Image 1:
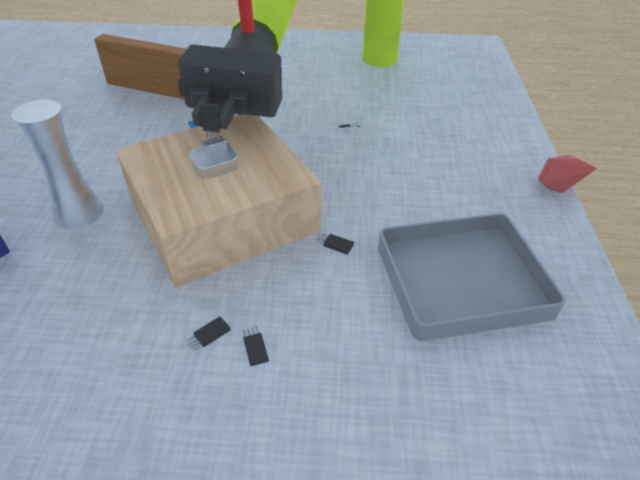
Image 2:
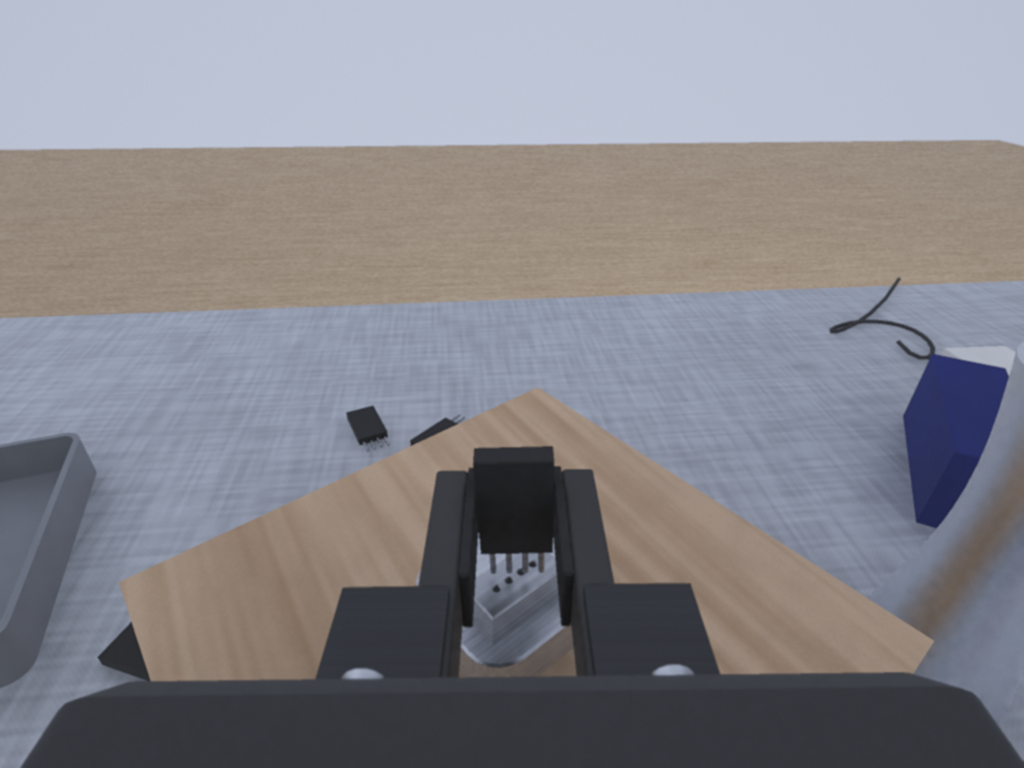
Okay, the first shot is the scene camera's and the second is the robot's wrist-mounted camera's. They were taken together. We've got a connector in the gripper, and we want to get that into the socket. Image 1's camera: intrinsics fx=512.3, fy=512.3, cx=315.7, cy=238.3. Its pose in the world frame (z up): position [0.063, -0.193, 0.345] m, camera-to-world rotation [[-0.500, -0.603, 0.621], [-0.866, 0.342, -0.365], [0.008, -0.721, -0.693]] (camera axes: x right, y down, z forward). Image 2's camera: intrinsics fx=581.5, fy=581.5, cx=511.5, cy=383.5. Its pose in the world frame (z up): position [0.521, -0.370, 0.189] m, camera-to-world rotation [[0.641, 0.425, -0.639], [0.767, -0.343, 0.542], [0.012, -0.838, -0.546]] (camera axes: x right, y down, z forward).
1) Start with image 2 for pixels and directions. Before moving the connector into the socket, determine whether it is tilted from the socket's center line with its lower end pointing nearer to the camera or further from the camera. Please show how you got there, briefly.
If it were straight, the connector would be seen about 39° from end-on
It's seen about 37° from end-on
Its top leans 39 - 37 = 2° nearer to the camera, so its lower end points further from the camera
Answer: Further
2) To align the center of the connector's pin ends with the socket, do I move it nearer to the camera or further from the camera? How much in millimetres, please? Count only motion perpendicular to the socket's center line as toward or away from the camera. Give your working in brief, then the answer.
Image 2: lower end at (517, 571), socket at (515, 576)
Image 1: lower end at (212, 138), socket at (213, 141)
Let g be the gap along the axis, d the offset away from image 2's camera, and s the offset to the right in image 2
s ≈ 0.5 mm
In image 2 it looks 1.1 mm out along the axis: 0.62 g + 0.78 d = 1.1
In image 1 it looks 2.4 mm out along the axis: 0.84 g - 0.49 d + 0.22 s = 2.4
Solving: g = 2.4 mm, d = -0.5 mm
Answer: 0.5 mm further
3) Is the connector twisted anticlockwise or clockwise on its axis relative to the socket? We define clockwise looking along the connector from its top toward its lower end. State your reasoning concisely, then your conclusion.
Across its lower end, its midline runs from (490, 571) to (544, 570)
Matched to the socket, that would run from (496, 586) to (537, 556)
So it's rolled about 40° clockwise
Answer: Clockwise
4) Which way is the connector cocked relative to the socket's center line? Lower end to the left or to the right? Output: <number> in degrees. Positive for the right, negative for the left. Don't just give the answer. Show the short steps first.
Lower end at (517, 571)
30 mm back along its center line: (514, 470)
If it were straight, that would be at (520, 467)
The difference has a component of 5.9 px to the left
At about 5.25 px/mm, that's 5.9 / 5.25 = 1.1 mm
Its top leans asin(1.1 / 30) = 2° that way, so its lower end points to the right
Answer: 2
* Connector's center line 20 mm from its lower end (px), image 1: (210, 119)
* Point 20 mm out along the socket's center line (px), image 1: (210, 122)
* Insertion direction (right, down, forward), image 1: [-0.01, 0.72, 0.69]
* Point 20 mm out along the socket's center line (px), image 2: (516, 511)
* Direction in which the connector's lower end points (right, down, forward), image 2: [0.03, 0.82, 0.57]
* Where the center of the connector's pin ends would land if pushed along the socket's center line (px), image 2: (517, 578)
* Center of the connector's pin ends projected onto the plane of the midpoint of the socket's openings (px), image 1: (212, 140)
